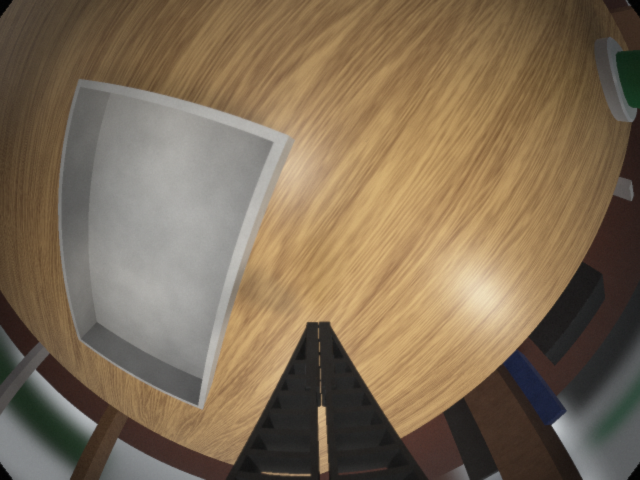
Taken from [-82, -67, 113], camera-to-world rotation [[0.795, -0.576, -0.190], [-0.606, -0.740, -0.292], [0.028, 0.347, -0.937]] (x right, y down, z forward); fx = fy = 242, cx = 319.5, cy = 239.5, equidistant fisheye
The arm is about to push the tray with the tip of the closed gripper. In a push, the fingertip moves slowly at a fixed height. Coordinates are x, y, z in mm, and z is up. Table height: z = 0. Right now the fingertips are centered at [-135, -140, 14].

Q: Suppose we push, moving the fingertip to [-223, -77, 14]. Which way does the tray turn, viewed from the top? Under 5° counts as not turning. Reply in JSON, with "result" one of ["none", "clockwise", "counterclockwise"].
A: {"result": "clockwise"}
